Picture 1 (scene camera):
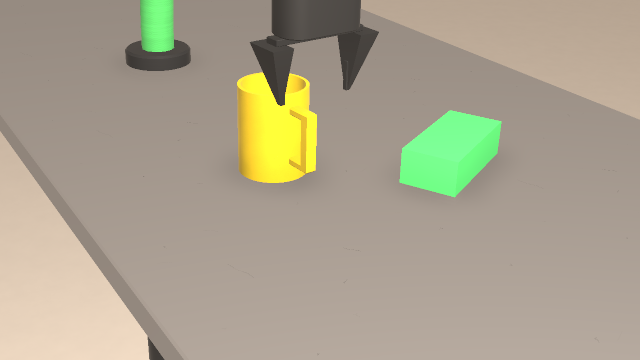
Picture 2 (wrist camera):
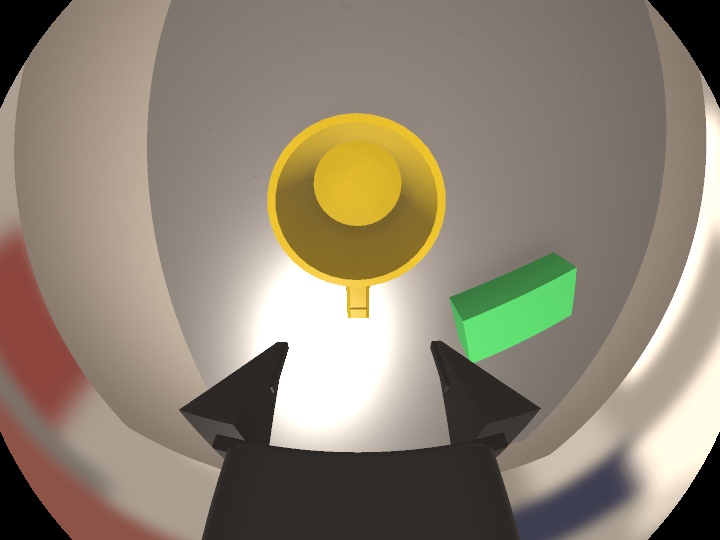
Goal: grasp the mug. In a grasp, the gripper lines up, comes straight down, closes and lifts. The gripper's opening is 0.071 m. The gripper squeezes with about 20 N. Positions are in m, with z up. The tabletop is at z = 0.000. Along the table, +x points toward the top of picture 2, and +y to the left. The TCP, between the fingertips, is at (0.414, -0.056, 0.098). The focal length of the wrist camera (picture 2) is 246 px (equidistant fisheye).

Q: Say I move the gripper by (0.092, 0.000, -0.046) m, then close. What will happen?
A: It's held firmly, and lifts cleanly.

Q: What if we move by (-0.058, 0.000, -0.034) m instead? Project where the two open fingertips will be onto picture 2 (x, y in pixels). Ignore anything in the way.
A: (312, 370) and (407, 370)

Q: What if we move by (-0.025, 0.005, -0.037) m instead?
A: (300, 334) and (405, 334)

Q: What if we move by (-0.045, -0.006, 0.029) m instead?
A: (304, 438) and (435, 435)

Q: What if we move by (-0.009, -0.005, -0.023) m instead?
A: (307, 329) and (427, 328)

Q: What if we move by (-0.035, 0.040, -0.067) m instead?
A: (267, 317) and (353, 319)

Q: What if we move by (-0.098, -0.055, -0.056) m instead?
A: (380, 380) and (454, 375)

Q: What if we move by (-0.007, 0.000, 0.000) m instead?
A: (290, 353) and (428, 353)
